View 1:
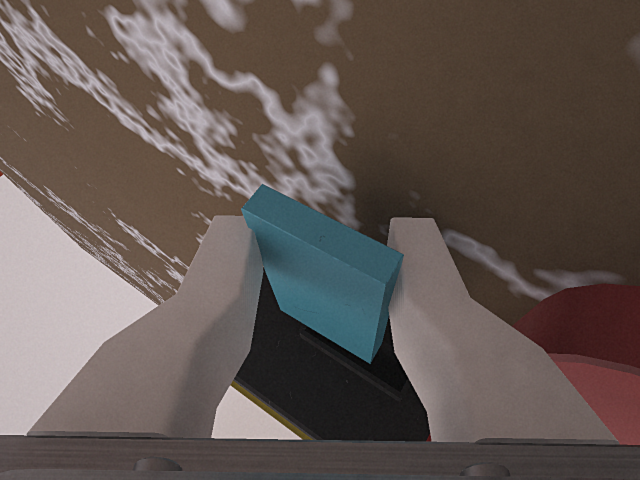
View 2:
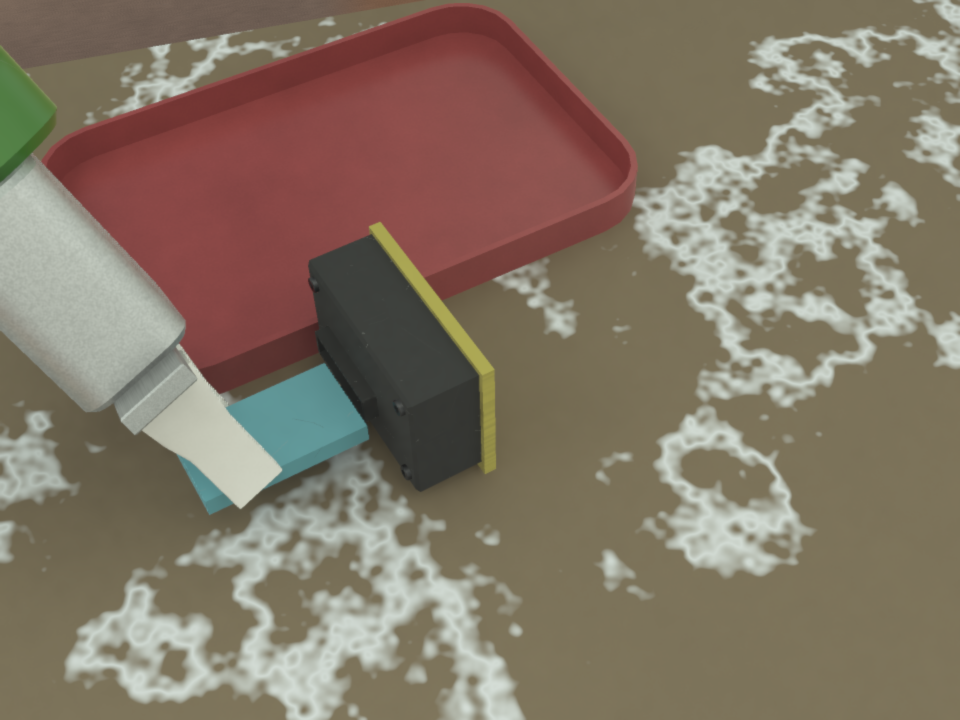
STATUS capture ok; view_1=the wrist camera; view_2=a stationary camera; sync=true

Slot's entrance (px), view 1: [358, 347]
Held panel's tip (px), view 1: [329, 326]
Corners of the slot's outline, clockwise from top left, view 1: [320, 307], [414, 365], [400, 392], [304, 330]
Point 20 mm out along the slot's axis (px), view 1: [359, 325]
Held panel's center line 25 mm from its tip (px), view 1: [326, 292]
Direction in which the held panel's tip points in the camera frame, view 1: [0.06, 0.49, 0.87]
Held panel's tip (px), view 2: [346, 400]
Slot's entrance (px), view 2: [339, 376]
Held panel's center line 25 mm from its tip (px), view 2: [274, 433]
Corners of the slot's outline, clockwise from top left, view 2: [316, 335], [361, 401], [363, 417], [319, 352]
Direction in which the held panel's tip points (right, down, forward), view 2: [0.86, -0.40, 0.31]
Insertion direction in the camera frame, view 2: [0.86, -0.40, 0.31]
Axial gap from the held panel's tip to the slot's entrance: 2.4 mm
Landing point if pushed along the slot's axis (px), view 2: [353, 397]
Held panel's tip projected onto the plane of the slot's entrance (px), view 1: [330, 328]
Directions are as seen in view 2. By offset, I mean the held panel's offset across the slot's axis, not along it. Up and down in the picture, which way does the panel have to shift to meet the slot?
Up
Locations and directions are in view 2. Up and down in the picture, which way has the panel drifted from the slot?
Down
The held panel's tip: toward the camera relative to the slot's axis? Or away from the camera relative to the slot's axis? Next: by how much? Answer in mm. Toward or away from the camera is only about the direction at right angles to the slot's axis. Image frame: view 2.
5.6 mm toward
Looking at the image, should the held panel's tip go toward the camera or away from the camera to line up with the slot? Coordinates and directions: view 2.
Away
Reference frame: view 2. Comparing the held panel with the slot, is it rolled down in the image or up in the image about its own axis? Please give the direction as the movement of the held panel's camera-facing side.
Up
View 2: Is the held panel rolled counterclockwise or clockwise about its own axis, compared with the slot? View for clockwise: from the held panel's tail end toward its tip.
Counterclockwise
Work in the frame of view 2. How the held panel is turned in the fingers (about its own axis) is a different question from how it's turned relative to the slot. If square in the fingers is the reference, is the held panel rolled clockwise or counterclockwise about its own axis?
Clockwise
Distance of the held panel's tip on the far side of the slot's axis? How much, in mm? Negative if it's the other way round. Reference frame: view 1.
5.6
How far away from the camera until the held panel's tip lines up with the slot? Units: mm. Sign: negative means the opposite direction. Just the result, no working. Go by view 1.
-5.6
